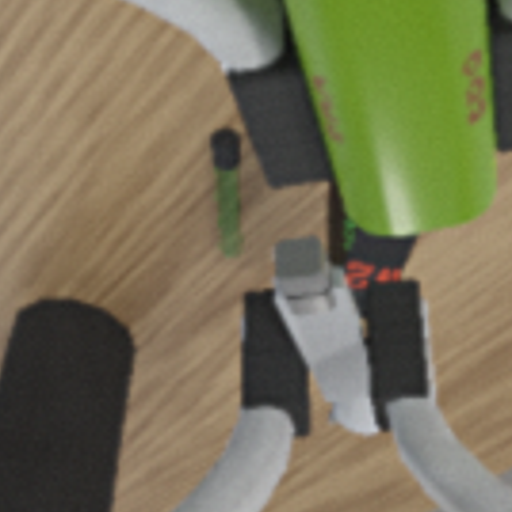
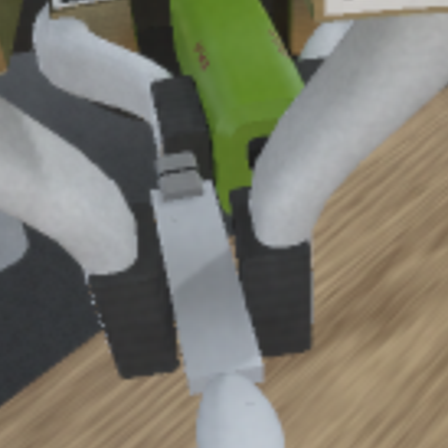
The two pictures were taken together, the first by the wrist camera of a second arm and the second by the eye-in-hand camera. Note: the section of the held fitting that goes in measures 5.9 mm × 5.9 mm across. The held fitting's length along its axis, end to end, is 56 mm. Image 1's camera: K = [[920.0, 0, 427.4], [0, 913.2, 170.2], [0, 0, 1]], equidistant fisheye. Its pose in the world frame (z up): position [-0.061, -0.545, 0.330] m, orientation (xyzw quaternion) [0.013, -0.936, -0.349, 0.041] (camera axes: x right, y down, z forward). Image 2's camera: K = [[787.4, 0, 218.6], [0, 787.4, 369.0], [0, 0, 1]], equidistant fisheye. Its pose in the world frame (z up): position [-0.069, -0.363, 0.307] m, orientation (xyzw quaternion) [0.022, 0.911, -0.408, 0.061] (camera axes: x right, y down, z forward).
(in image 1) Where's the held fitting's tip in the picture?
(297, 257)

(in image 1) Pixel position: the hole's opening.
(416, 179)

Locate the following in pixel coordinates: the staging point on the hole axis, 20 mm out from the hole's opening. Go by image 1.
(432, 269)

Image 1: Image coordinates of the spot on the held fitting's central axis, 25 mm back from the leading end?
(336, 349)

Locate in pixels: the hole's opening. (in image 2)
(269, 153)

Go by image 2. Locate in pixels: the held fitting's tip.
(176, 169)

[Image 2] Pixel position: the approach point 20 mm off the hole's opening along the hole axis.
(301, 236)

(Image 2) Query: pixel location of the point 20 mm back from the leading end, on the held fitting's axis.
(198, 261)

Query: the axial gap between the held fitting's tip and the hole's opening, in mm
5.9

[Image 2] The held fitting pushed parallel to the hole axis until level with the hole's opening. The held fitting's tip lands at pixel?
(170, 146)

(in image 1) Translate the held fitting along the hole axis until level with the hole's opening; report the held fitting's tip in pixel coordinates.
(286, 230)

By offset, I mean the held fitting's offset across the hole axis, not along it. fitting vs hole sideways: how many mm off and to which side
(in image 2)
14.2 mm, left

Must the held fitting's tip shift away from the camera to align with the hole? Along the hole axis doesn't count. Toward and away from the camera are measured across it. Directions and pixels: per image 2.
yes

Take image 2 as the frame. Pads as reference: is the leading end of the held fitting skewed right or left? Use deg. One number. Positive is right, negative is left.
-4

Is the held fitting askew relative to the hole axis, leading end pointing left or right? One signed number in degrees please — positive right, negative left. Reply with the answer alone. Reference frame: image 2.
0

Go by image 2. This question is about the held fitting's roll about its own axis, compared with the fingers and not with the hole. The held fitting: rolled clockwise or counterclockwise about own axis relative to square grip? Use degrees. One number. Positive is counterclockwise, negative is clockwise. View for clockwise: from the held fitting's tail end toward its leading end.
-2

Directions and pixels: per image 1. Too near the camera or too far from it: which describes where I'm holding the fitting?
Too near the camera.

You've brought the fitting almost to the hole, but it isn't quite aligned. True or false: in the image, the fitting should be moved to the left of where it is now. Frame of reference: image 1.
False
